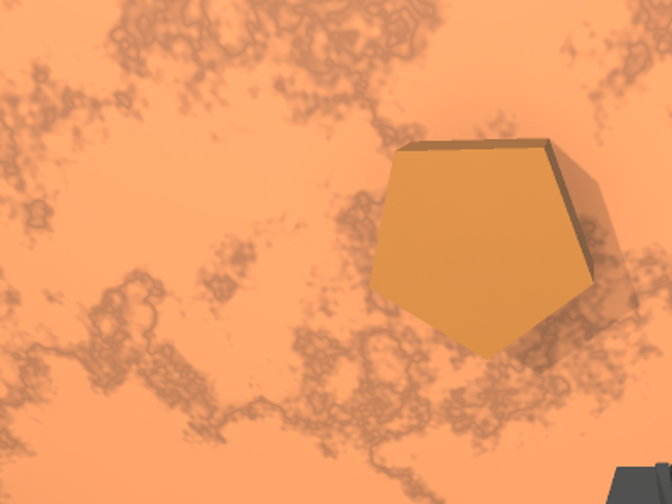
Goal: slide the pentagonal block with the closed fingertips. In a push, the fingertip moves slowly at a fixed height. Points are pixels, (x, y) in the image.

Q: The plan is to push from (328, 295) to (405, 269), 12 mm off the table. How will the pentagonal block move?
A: It slides along with almost no turn.
